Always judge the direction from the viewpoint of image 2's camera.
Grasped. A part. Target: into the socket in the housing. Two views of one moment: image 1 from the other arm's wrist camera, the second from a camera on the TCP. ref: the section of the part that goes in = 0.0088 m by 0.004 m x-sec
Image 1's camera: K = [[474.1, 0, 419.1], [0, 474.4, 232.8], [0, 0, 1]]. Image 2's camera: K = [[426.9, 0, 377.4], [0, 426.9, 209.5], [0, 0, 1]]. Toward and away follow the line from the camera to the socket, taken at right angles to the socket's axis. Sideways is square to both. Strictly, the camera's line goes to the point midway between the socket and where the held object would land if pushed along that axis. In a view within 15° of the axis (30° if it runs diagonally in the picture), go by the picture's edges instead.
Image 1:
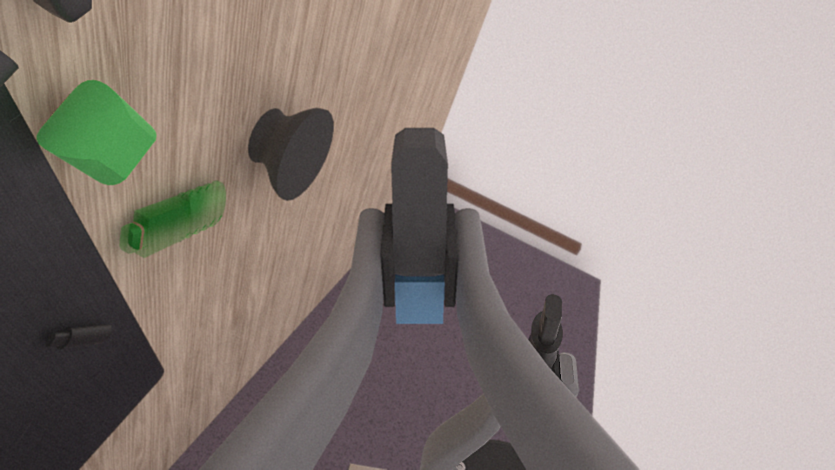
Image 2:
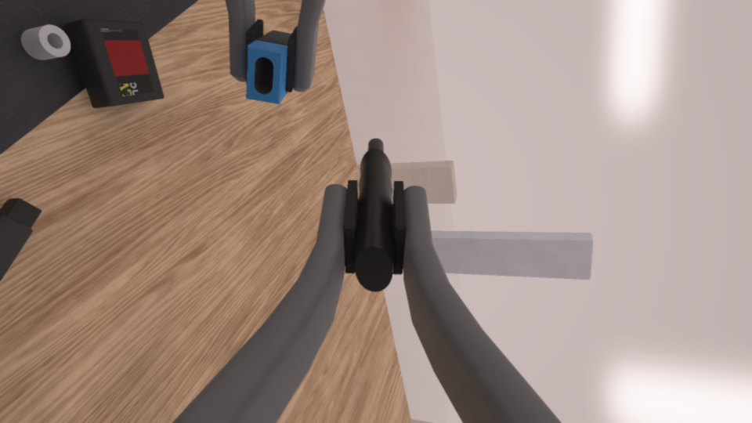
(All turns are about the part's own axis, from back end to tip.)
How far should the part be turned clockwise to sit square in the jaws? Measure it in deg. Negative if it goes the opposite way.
4
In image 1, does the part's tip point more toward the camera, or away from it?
toward
